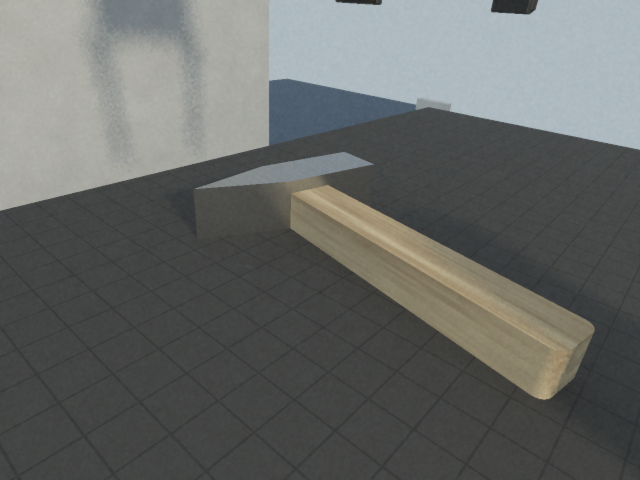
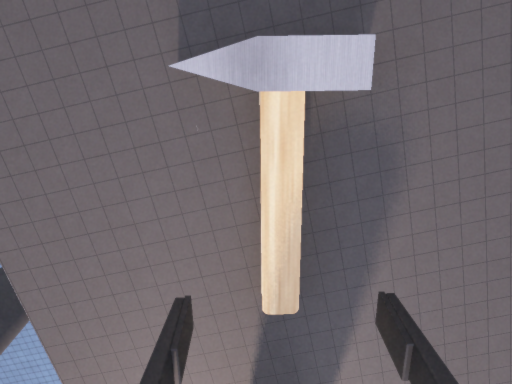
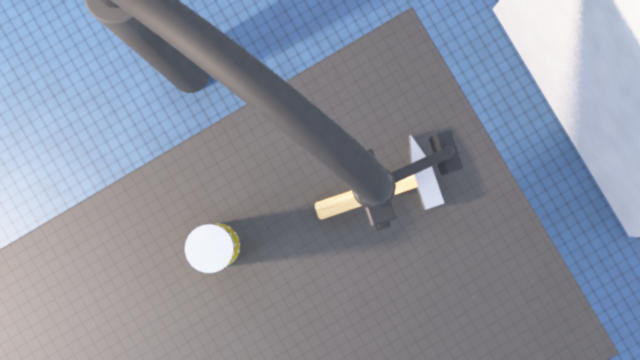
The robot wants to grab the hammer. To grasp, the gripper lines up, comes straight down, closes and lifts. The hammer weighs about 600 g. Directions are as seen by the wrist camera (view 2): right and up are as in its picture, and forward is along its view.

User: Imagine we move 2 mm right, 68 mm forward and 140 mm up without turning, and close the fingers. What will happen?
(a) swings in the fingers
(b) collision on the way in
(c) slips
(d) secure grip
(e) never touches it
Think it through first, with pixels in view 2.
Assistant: Open fingertips: (215, 36) and (343, 33)
Their height above the table: 4 mm
Way in: a finger hits the hammer at (353, 46).
Answer: b
